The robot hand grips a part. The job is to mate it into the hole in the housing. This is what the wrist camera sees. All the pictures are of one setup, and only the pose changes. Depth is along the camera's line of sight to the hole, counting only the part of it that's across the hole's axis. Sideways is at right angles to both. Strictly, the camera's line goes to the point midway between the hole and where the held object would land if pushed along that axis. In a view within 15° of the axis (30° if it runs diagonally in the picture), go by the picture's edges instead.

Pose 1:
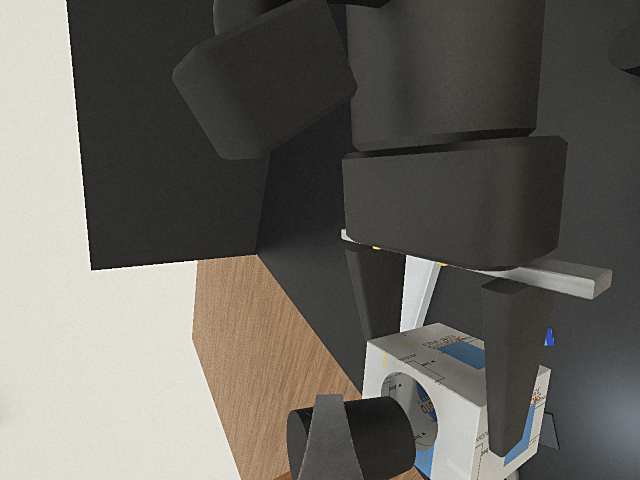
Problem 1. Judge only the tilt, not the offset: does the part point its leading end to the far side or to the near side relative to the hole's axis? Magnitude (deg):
9.2° to the near side

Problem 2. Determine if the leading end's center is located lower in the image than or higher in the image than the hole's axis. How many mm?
6 mm lower
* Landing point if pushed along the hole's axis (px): (406, 425)
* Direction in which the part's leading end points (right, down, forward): [0.92, -0.02, 0.38]
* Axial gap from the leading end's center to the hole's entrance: 8 mm

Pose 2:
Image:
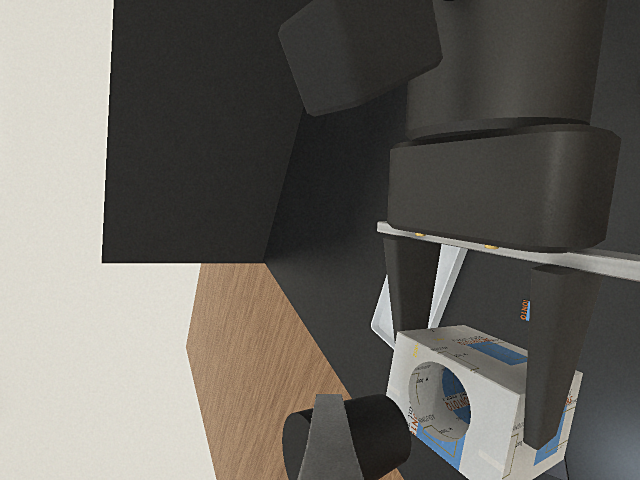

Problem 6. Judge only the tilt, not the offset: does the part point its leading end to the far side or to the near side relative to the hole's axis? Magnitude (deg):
2.2° to the near side

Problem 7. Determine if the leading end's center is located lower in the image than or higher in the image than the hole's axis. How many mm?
5 mm lower
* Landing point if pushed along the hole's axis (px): (411, 420)
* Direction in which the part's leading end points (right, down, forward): [0.83, 0.02, 0.55]
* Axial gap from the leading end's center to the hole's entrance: 17 mm

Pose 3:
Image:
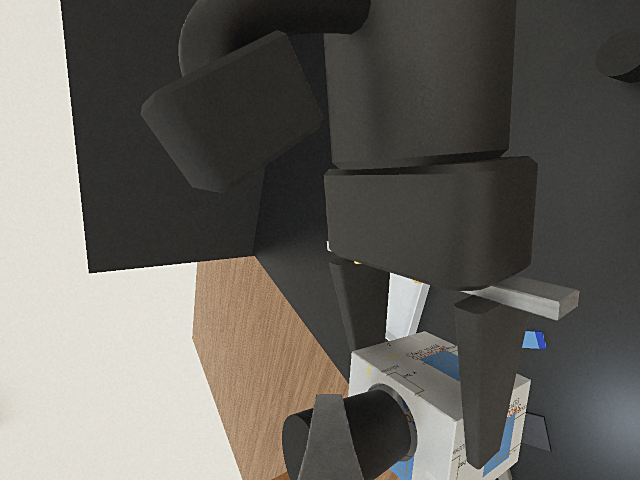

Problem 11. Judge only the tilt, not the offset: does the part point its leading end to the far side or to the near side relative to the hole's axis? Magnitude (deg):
0.4° to the near side

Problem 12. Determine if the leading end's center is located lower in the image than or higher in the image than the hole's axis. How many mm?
0 mm
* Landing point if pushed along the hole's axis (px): (388, 421)
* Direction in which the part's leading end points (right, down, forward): [0.83, -0.04, 0.56]
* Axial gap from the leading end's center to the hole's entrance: 2 mm

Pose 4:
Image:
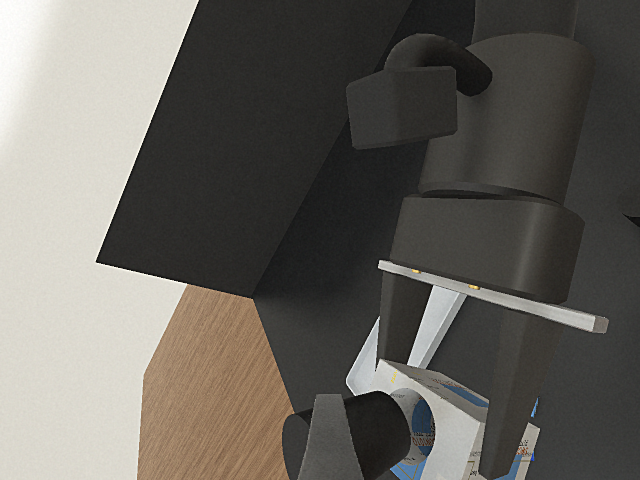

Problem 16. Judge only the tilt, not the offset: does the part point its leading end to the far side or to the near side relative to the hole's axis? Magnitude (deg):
8.1° to the near side

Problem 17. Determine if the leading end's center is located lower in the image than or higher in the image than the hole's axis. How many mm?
1 mm lower
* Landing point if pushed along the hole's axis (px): (409, 426)
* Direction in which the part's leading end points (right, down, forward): [0.83, -0.02, 0.56]
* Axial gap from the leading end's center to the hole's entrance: 17 mm

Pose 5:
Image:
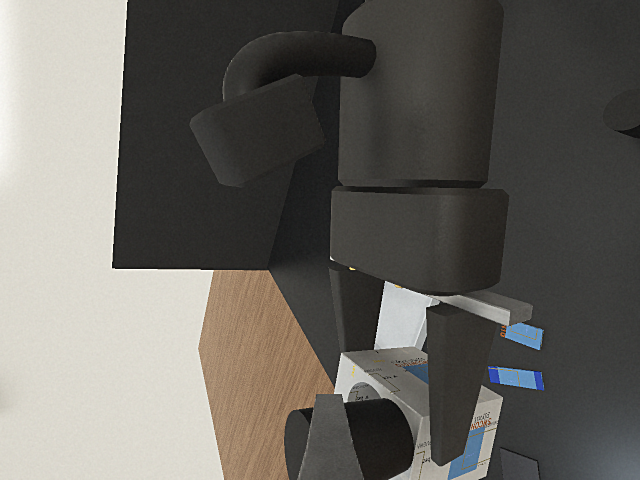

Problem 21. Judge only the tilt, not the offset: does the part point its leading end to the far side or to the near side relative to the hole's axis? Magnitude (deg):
4.8° to the near side

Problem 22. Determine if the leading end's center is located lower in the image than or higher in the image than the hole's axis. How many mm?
9 mm lower
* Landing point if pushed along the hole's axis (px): (395, 432)
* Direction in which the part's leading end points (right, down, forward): [0.89, 0.05, 0.46]
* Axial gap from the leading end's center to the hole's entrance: 3 mm

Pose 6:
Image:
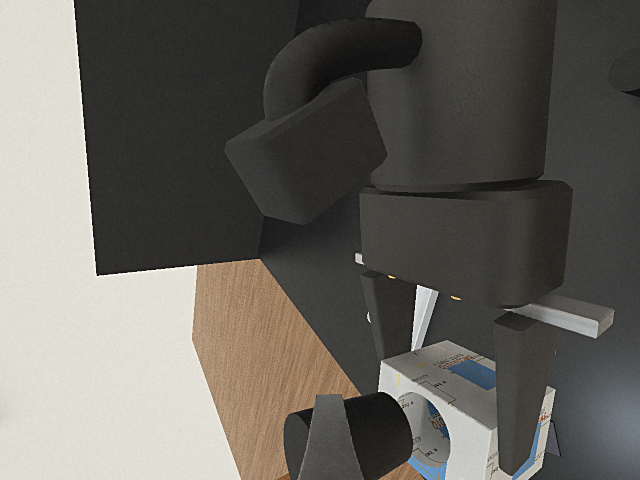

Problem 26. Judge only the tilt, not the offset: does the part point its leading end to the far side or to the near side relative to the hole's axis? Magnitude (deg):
3.7° to the near side

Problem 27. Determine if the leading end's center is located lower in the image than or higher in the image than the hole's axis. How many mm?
6 mm higher
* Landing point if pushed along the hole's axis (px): (417, 412)
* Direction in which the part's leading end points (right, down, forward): [0.87, -0.03, 0.50]
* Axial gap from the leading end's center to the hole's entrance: 20 mm

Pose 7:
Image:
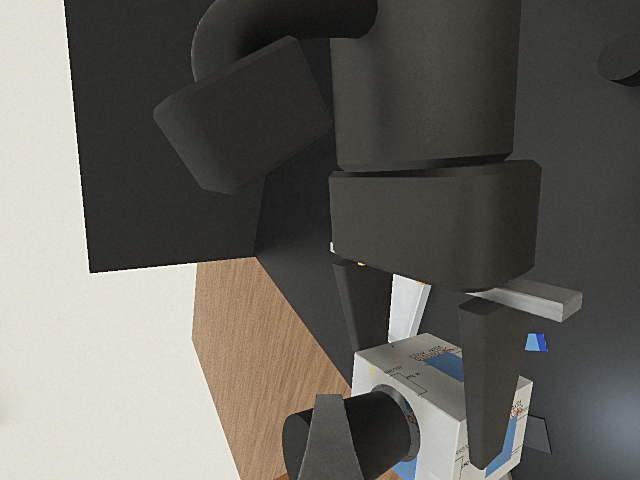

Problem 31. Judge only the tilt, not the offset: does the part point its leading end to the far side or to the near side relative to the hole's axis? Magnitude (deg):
0.0°

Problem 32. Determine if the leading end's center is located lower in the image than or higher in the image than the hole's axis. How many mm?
0 mm
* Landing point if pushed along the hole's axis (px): (391, 421)
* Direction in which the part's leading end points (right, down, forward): [0.83, -0.02, 0.56]
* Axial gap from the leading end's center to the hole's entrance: 4 mm

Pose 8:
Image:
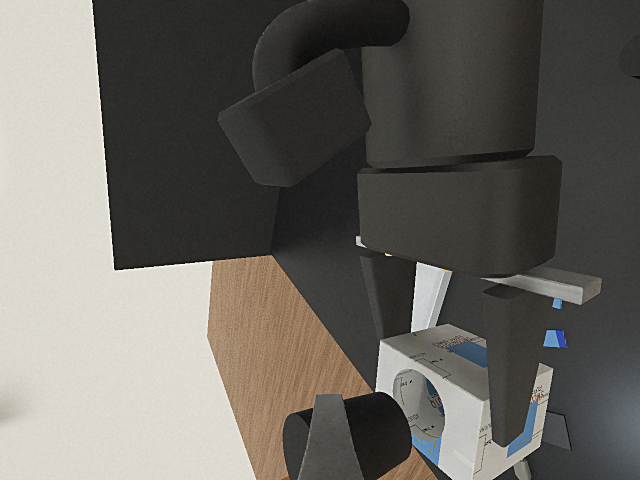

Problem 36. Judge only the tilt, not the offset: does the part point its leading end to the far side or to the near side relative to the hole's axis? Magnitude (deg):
0.0°

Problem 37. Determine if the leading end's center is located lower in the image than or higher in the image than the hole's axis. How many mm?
4 mm lower
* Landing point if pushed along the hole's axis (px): (419, 412)
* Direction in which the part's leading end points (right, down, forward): [0.85, -0.02, 0.53]
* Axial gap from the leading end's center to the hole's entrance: 21 mm
